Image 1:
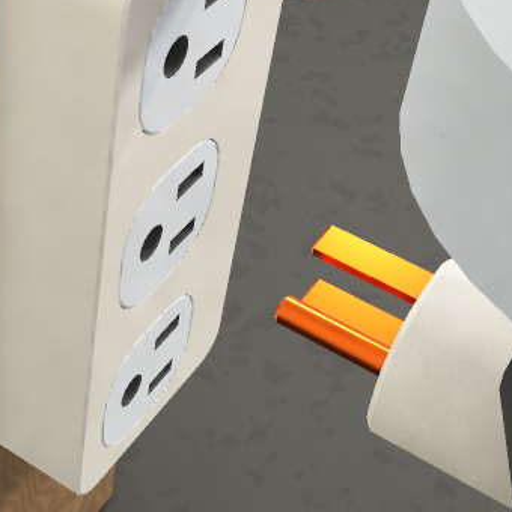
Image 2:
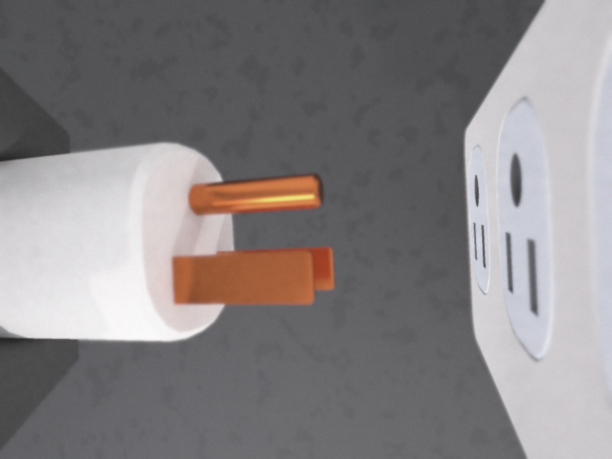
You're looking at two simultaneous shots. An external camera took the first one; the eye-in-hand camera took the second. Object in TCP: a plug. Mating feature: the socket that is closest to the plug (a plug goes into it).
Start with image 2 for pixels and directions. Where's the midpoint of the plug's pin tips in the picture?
(322, 233)
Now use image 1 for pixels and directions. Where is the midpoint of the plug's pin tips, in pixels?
(298, 285)
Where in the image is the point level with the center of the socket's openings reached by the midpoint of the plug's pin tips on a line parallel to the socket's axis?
(169, 218)
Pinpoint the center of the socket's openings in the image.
(170, 224)
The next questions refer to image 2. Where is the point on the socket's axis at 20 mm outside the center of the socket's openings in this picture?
(357, 235)
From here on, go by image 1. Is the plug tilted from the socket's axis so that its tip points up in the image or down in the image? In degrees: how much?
0°
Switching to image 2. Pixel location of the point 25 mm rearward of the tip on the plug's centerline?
(160, 241)
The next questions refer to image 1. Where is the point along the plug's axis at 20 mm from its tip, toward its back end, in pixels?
(414, 344)
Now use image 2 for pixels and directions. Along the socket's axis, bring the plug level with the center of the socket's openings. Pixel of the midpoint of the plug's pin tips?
(520, 224)
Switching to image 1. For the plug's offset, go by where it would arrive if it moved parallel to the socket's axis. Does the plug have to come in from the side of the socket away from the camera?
No
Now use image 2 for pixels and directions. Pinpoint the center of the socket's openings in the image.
(517, 227)
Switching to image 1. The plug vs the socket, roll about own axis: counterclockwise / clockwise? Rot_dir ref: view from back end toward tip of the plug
Counterclockwise
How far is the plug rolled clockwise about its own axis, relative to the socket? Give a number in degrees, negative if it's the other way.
-3
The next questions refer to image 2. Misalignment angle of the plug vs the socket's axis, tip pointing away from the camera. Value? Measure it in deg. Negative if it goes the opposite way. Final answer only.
0
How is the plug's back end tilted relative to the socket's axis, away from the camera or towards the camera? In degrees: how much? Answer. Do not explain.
0°
